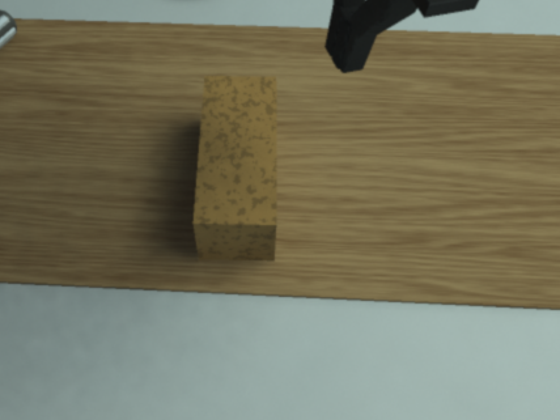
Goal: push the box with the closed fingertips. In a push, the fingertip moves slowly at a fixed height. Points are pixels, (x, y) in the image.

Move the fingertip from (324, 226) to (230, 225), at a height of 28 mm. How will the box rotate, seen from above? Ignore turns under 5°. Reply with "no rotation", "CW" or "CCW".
CW
